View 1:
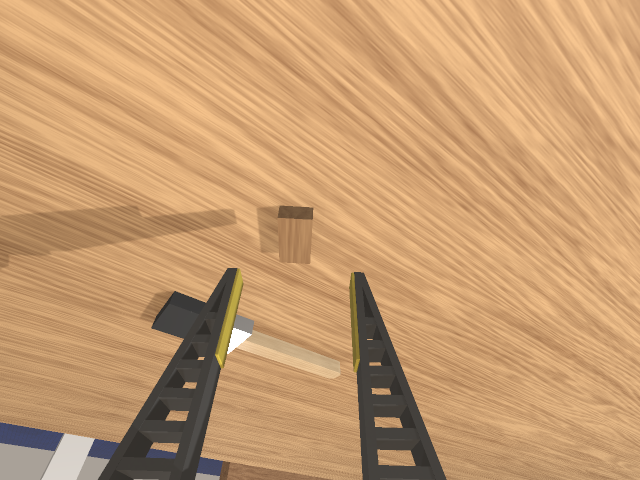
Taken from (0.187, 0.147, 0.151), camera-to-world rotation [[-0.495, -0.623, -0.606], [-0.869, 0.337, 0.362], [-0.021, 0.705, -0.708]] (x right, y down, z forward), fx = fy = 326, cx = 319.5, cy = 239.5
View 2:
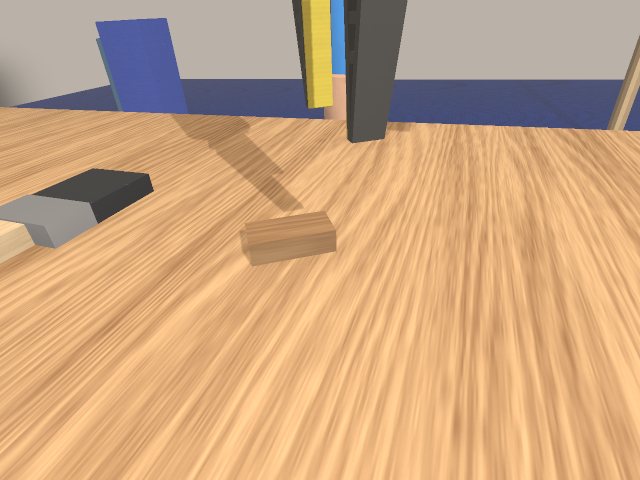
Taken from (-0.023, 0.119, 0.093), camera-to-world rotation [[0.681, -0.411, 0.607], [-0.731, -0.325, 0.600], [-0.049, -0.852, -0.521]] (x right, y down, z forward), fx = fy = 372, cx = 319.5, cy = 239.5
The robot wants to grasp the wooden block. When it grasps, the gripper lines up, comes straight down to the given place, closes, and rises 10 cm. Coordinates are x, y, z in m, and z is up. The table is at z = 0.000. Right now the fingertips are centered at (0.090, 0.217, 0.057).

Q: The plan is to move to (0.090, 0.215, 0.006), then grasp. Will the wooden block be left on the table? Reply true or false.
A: true
